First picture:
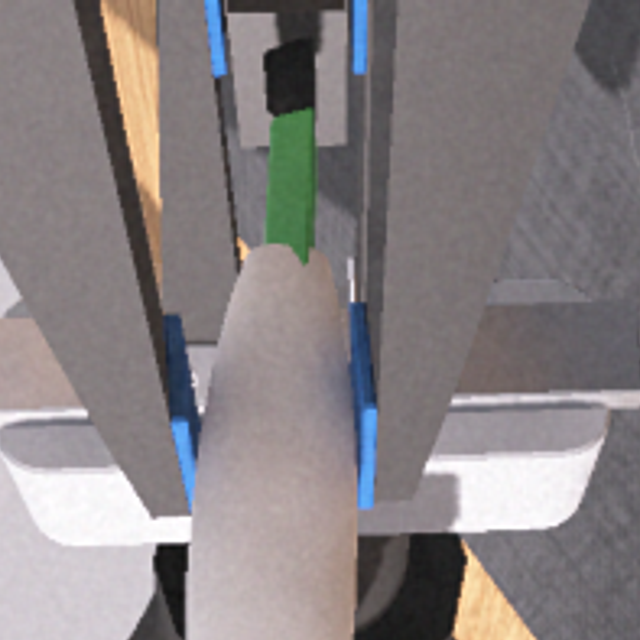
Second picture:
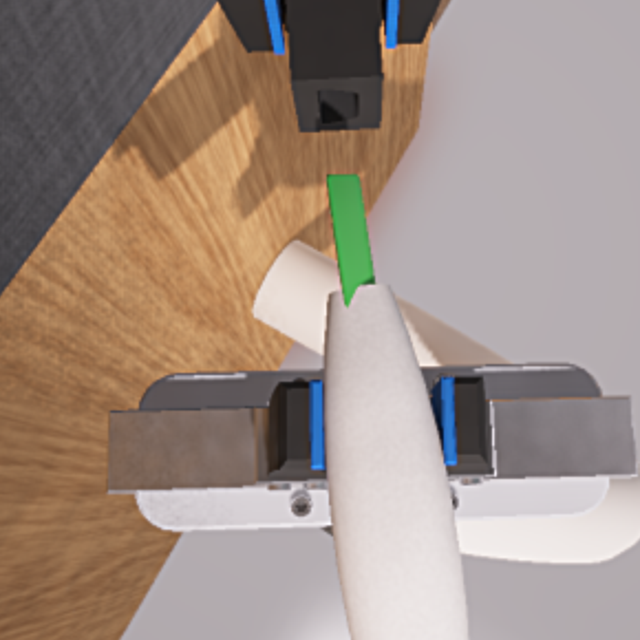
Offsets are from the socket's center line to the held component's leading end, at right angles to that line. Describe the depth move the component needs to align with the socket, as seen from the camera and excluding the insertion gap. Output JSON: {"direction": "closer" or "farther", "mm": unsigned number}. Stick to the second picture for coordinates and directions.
{"direction": "closer", "mm": 3.0}
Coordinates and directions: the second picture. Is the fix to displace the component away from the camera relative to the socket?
No
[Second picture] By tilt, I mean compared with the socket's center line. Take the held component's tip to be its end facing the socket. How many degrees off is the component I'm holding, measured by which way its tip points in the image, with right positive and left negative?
-5°
